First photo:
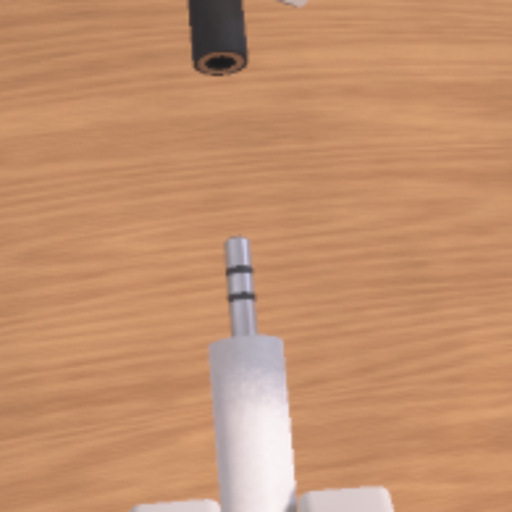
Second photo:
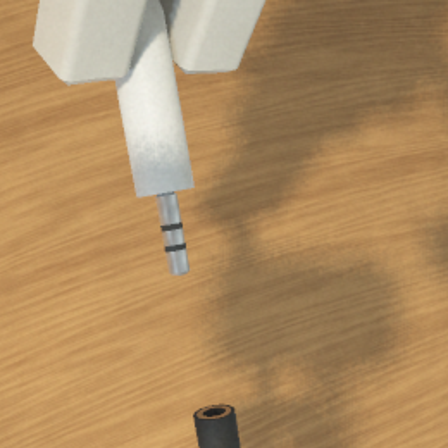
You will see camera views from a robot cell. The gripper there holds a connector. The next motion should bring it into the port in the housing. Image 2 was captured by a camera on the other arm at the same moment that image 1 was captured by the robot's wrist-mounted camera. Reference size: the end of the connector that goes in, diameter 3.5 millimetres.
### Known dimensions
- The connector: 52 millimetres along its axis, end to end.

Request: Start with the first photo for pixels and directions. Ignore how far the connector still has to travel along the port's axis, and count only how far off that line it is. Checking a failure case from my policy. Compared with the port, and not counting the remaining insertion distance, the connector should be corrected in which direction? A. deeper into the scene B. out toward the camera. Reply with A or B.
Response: B

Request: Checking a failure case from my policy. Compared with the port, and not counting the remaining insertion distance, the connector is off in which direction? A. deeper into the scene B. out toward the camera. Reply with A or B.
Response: A

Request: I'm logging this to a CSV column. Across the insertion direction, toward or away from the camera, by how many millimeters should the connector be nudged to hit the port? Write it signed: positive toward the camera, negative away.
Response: 3
